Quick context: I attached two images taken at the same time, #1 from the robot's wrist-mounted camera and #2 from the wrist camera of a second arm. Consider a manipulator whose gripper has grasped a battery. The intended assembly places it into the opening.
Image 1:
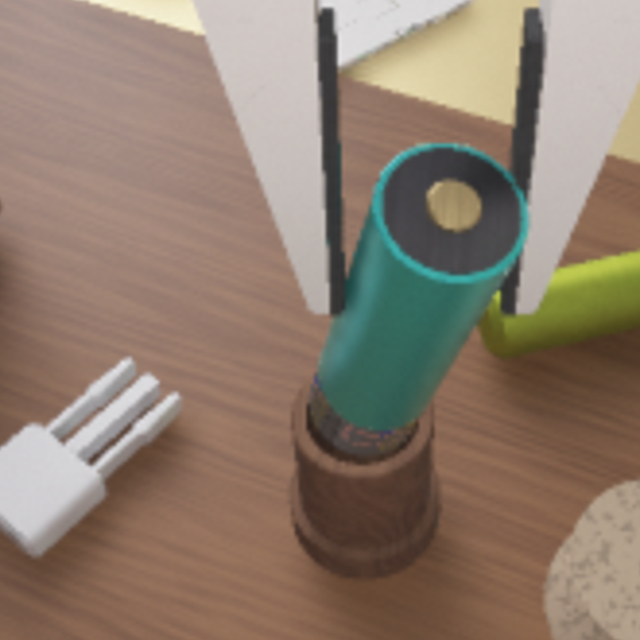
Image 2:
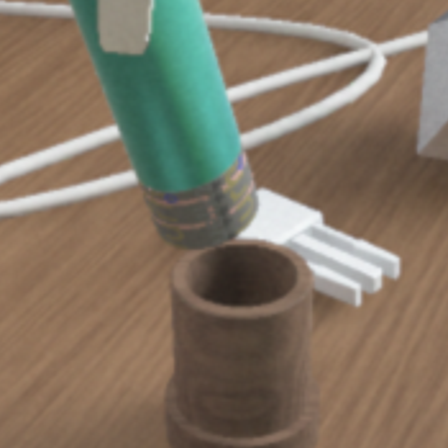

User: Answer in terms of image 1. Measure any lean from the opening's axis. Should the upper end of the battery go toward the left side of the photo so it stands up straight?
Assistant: Yes

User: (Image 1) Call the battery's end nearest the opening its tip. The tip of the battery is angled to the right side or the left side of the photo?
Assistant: It is angled to the left side.

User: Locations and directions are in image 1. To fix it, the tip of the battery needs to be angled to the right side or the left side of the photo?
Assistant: It needs to be angled to the right side.

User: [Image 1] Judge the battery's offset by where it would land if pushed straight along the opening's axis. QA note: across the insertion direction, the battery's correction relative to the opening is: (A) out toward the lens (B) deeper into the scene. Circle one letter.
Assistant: B

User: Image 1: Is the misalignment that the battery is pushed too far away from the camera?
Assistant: No

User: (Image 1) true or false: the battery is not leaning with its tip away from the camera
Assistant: false

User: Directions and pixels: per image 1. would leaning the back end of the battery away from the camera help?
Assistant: yes
